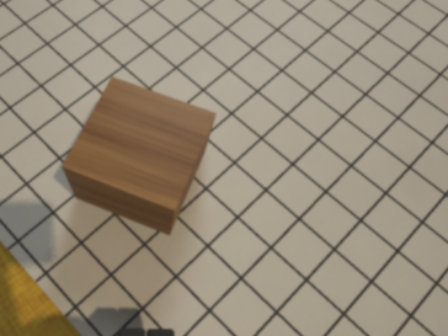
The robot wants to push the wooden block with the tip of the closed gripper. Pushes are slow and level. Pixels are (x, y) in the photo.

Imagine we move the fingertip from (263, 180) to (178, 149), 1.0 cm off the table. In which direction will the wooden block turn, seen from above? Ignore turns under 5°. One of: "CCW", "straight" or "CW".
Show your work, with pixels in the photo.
In the photo, it goes mostly left.
The center of mass is at (141, 158). Projected to the push's height, it's at (141, 166).
The push's line passes above the center of mass.
Pushing left, above the center of mass, turns it counterclockwise.
Answer: CCW
